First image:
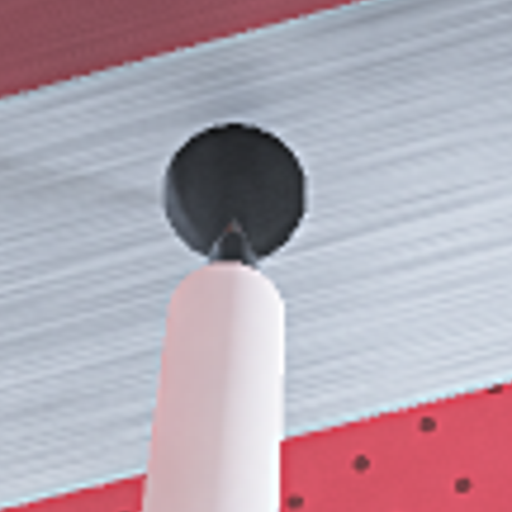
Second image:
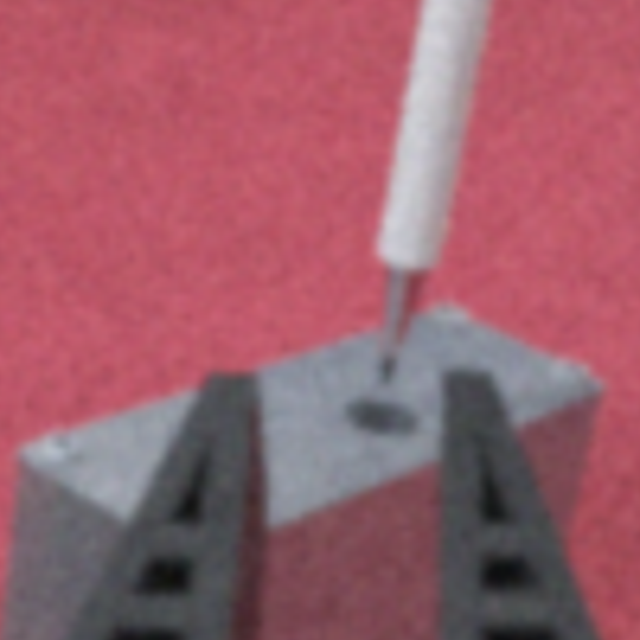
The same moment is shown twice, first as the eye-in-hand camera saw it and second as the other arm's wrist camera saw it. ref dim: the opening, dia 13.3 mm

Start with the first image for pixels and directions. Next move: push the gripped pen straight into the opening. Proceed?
Yes. It's lined up and straight, so guide it straight in.
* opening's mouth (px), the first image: (234, 194)
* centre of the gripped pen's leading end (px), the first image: (234, 226)
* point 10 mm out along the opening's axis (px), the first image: (232, 231)
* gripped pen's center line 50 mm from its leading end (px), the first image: (215, 444)
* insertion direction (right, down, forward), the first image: [0.02, -0.49, 0.87]
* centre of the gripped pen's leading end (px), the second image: (384, 385)
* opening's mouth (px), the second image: (383, 418)
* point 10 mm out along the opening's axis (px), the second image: (393, 363)
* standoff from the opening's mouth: 5 mm
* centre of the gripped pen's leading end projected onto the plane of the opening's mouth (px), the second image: (379, 414)
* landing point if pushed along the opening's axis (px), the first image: (235, 206)
